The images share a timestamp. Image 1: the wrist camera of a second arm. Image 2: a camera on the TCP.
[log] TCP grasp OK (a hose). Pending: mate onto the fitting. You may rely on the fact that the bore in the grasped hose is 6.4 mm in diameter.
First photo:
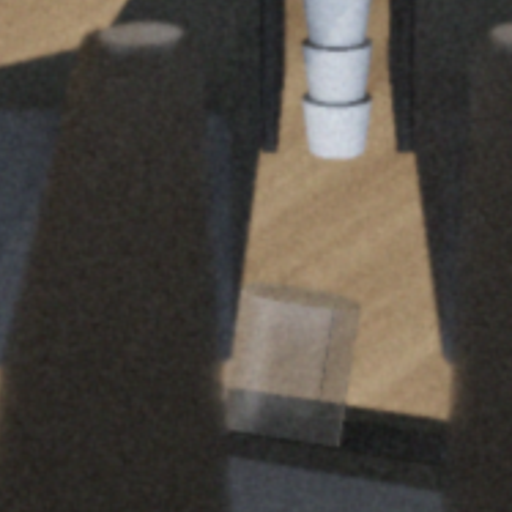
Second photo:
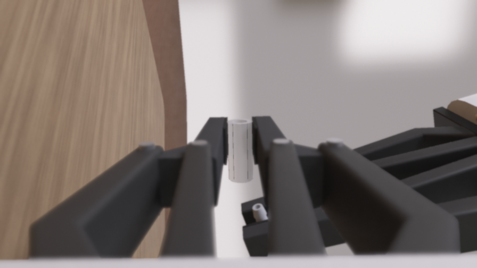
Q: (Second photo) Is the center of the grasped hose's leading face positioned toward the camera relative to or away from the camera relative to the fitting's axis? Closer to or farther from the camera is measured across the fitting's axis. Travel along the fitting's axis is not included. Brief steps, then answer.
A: The second photo: leading end at [240, 178], fitting at [257, 206]
The first photo: leading end at [301, 293], fitting at [337, 149]
Let g be the gap along the axis, d the offset away from the second photo's camera, and s the offset to the right in the second photo
s ≈ -2.8 mm
In the second photo it looks 14.1 mm out along the axis: 0.82 g + 0.58 d + 0.01 s = 14.1
In the first photo it looks -3.2 mm across the axis (right is positive): -0.99 d - 0.13 s = -3.2
Solving: g = 14.7 mm, d = 3.6 mm
Final answer: away
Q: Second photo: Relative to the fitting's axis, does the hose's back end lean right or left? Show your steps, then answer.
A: Leading end at [240, 178]
20 mm back along its center line: [240, 135]
If it were straight, that would be at [227, 139]
The difference has a component of 13.9 px right
At about 2.32 px/mm, that's 13.9 / 2.32 = 6.0 mm
Its back end leans asin(6.0 / 20) = 17° that way, so its leading end points left
Final answer: right
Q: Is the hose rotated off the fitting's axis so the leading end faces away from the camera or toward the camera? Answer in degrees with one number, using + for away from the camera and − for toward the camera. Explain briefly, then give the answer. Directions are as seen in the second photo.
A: If it were straight, the hose would be seen about 60° from end-on
It's seen about 68° from end-on
Its back end leans 68 - 60 = 8° away from the camera, so its leading end points toward the camera
Final answer: -8
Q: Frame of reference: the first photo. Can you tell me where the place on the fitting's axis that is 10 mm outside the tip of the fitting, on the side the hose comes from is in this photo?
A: [337, 258]
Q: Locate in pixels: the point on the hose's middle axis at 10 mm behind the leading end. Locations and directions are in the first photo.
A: [283, 405]
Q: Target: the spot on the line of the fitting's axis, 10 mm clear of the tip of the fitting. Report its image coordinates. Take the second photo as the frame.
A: [251, 189]
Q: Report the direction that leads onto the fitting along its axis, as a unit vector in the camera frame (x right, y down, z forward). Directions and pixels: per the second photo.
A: [0.30, 0.88, 0.38]
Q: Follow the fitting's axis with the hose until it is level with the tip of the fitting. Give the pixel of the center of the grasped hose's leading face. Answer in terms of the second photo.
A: [250, 204]
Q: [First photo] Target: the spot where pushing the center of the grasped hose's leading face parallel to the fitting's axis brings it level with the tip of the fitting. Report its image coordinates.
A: [300, 137]
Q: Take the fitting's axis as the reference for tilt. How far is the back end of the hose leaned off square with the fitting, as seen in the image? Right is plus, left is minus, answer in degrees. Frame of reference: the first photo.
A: -9°
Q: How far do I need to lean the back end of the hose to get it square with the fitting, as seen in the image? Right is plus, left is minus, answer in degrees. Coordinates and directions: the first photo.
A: 9°
